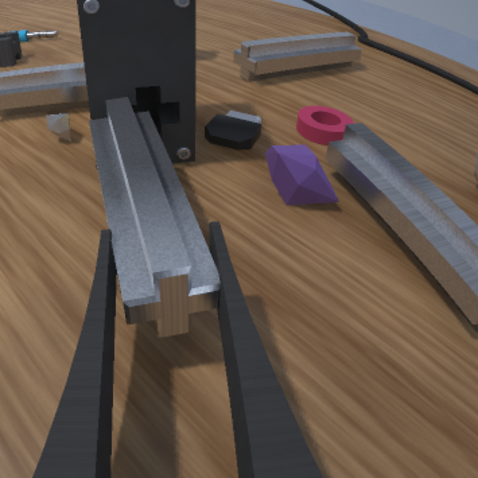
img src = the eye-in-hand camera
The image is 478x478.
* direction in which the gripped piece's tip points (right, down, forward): [-0.13, -0.66, 0.74]

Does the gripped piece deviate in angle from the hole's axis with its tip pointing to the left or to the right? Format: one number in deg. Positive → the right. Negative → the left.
-4.7

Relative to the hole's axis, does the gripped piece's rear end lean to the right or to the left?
right

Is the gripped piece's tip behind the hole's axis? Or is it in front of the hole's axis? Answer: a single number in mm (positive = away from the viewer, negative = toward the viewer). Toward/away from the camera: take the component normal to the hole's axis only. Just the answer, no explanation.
1
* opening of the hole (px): (149, 114)

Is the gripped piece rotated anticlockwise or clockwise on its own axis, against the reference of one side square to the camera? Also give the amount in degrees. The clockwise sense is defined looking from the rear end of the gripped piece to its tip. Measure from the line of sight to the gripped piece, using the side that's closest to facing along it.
clockwise, 8.9°
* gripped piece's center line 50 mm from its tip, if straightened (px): (127, 188)
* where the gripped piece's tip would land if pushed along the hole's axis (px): (119, 122)
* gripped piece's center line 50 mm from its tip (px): (139, 187)
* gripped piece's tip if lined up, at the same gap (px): (149, 116)

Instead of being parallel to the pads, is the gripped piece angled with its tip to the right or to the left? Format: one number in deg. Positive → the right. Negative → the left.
-9.0
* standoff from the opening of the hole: 2 mm

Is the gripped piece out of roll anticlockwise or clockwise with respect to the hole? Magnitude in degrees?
anticlockwise, 2.3°

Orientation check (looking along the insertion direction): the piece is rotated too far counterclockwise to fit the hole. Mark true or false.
True
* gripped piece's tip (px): (119, 124)
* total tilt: 4.7°
